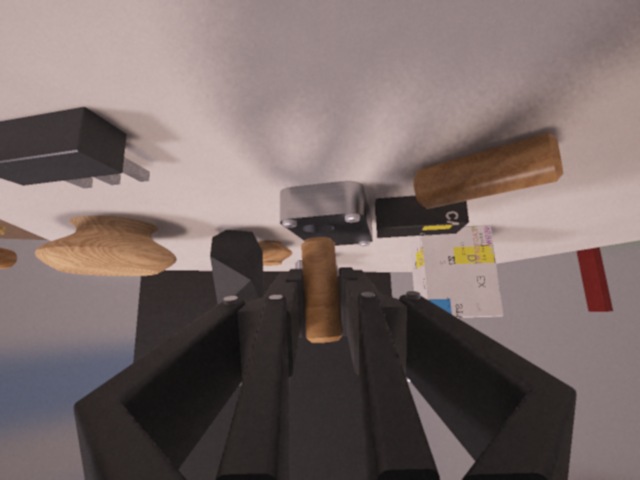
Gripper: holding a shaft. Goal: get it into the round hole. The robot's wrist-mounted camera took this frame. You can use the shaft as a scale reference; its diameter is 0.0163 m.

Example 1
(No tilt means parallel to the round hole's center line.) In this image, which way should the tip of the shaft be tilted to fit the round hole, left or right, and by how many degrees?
Right, 3 degrees

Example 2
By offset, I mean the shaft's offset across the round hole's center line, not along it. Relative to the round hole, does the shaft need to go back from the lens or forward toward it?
Back from the lens, 7.0 mm.

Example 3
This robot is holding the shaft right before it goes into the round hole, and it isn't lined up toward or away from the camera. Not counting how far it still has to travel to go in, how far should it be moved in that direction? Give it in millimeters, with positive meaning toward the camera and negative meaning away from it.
-7.0 mm

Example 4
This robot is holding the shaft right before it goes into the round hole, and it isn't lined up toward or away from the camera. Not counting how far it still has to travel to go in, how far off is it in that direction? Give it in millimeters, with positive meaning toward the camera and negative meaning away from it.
+7.0 mm
